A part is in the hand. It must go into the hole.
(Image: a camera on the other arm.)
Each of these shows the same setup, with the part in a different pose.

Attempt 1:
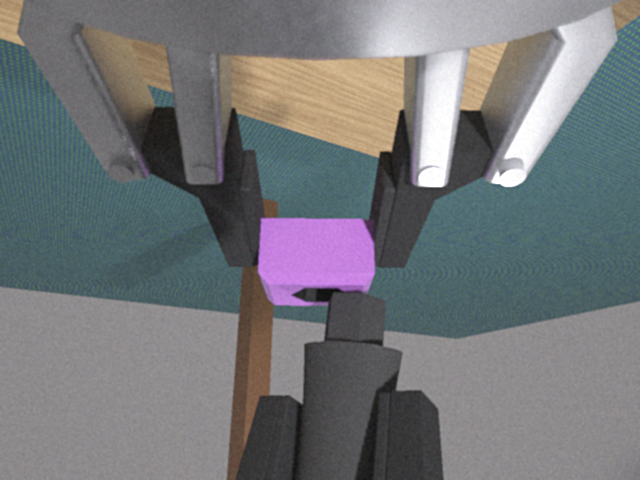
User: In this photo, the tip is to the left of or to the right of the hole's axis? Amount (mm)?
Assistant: Right, 8.9 mm
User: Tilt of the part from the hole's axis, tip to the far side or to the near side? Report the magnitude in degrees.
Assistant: Far side, 1°
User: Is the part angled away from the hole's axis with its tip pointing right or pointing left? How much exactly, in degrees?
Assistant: Right, 7°
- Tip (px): (356,300)
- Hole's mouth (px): (321,295)
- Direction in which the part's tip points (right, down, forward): [0.13, -0.91, 0.39]

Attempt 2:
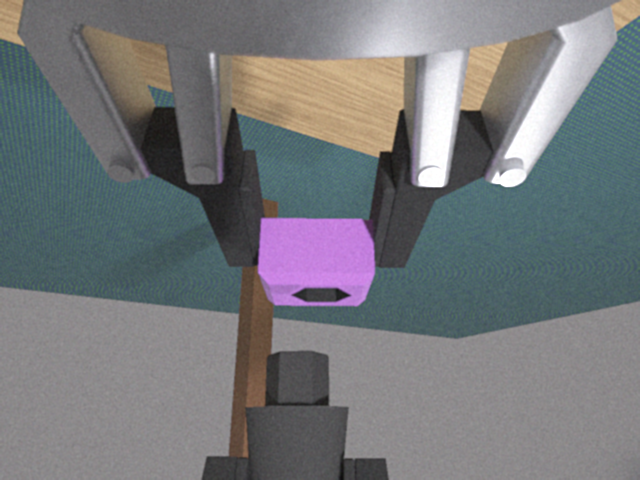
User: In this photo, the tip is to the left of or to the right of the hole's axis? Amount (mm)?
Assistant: Left, 5.6 mm
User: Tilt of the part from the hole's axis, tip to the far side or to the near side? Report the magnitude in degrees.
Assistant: 0°
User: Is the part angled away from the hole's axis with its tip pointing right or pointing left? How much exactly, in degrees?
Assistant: Left, 1°
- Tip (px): (297,354)
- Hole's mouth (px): (321,295)
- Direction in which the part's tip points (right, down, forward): [0.00, -0.92, 0.38]

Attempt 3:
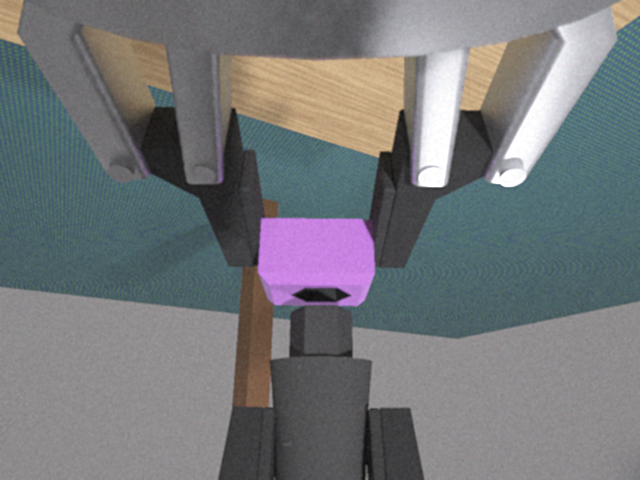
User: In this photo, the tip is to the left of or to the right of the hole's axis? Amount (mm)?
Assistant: 0.0 mm
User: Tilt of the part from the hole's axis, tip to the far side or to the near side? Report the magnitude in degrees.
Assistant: 0°
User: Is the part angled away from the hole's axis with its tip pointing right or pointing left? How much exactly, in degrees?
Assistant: 0°
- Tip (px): (321,311)
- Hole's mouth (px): (321,295)
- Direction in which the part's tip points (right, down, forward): [0.01, -0.92, 0.39]
